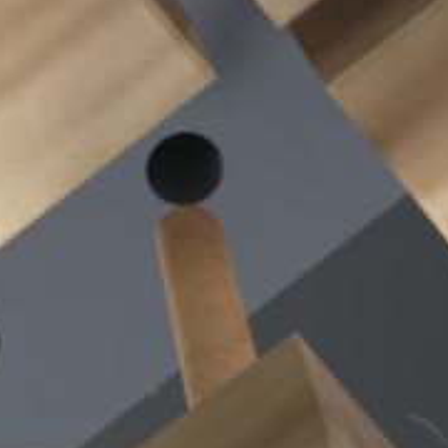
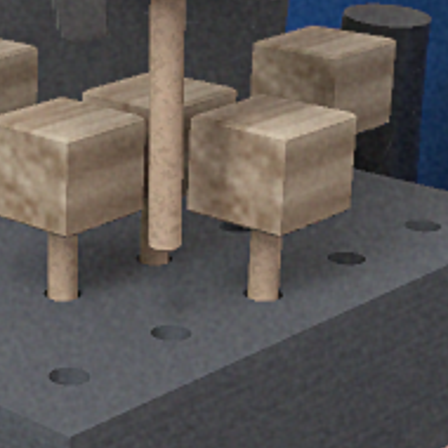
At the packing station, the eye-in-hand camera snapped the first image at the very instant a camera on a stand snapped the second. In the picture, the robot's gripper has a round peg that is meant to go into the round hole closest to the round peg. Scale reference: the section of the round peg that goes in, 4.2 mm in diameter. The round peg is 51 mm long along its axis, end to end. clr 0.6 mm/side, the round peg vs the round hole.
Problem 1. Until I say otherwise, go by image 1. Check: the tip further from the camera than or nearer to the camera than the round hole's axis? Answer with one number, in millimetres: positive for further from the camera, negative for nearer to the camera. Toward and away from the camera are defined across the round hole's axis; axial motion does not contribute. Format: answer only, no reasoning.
-0.4
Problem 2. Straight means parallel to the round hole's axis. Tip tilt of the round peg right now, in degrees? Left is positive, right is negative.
-2.2°
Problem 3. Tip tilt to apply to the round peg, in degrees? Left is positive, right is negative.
+2.2°
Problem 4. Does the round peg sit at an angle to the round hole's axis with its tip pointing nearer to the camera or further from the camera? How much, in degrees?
1.4 deg nearer
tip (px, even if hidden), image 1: [188, 233]
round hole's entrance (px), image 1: [184, 169]
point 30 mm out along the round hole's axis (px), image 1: [248, 344]
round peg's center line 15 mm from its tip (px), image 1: [212, 335]
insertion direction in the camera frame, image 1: [-0.16, -0.29, 0.94]
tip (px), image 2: [164, 247]
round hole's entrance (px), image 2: [171, 333]
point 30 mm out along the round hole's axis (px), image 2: [178, 118]
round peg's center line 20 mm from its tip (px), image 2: [166, 102]
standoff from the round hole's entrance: 12.4 mm
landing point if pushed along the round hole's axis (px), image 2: [161, 333]
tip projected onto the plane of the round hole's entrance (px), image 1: [166, 169]
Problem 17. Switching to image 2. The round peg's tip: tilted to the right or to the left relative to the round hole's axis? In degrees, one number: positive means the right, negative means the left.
1.2
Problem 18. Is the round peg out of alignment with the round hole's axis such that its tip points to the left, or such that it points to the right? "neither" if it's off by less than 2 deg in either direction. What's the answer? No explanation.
neither
